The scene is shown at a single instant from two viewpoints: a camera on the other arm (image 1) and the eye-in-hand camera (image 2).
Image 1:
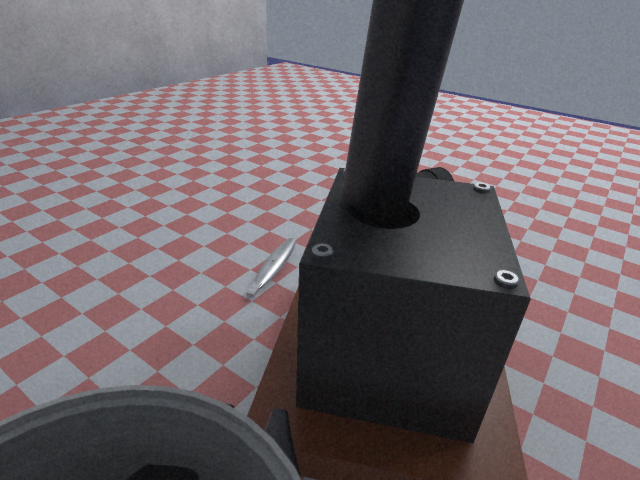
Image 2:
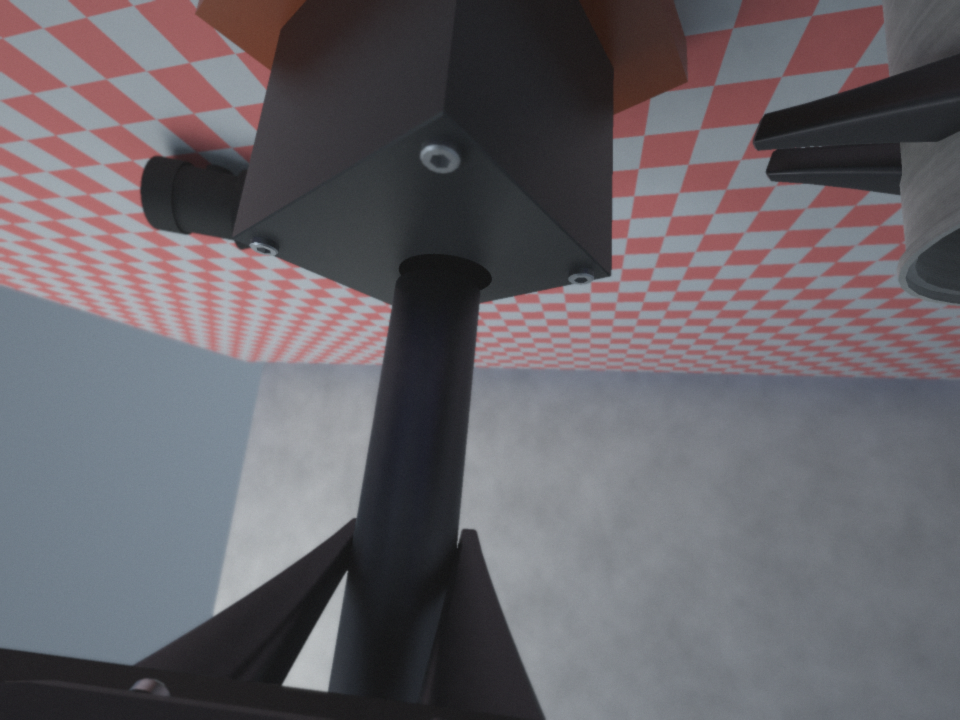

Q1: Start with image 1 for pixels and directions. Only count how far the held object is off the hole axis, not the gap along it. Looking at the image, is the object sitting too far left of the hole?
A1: Yes
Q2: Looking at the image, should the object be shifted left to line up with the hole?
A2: No
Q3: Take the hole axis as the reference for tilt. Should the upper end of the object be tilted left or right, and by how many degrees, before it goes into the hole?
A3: Left, 5 degrees
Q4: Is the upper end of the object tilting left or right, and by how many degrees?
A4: Right, 5 degrees
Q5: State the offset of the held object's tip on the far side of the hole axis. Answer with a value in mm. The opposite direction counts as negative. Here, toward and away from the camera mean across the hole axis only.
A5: 6.0
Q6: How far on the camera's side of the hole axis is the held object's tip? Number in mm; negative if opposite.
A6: -6.0
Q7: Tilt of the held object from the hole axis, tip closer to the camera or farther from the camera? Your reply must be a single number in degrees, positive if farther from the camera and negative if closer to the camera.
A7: 3
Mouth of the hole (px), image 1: [383, 210]
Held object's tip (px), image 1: [374, 196]
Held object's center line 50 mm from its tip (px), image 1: [408, 44]
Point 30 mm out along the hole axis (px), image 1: [395, 123]
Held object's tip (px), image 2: [438, 291]
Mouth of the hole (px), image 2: [445, 275]
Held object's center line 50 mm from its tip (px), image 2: [414, 477]
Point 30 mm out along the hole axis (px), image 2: [433, 387]
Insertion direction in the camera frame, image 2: [0.08, -0.97, 0.23]
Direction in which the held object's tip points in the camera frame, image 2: [0.08, -0.94, 0.32]
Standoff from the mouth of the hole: 2.0 mm
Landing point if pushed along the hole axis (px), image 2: [439, 285]
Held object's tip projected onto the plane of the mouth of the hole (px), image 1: [374, 201]
